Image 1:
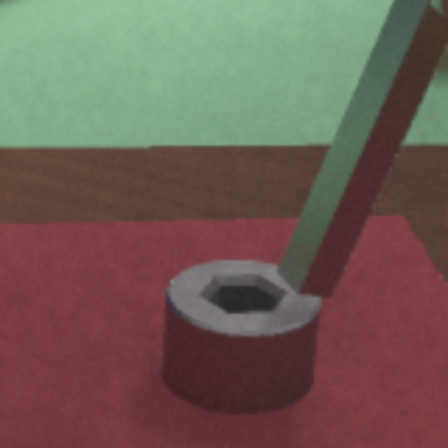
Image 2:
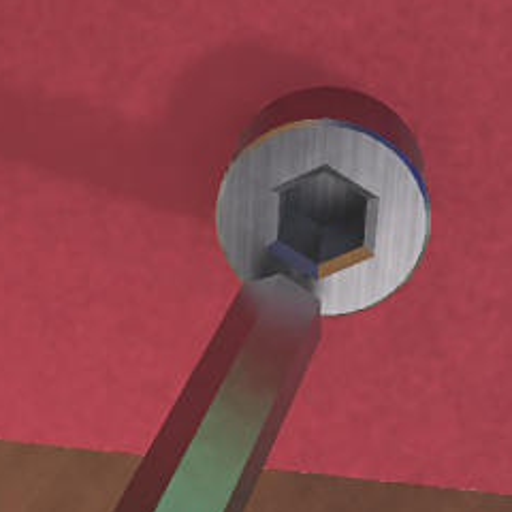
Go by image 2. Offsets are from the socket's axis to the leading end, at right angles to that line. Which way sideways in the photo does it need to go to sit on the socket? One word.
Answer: right

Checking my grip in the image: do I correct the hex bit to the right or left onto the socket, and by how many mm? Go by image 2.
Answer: Right, 2 mm

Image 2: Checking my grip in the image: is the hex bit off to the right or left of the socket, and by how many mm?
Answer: Left, 2 mm

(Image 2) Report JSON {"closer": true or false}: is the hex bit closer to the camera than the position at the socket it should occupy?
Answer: {"closer": false}

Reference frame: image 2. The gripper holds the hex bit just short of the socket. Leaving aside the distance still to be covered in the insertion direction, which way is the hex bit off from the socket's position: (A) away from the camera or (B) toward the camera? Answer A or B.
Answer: A

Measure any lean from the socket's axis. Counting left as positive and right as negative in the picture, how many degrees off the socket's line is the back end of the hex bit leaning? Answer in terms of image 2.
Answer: 12°

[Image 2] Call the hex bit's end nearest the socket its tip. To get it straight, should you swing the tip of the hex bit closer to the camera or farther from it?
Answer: farther

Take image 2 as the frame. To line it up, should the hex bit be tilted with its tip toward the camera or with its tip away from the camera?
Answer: Tilt it 14° with its tip away from the camera.
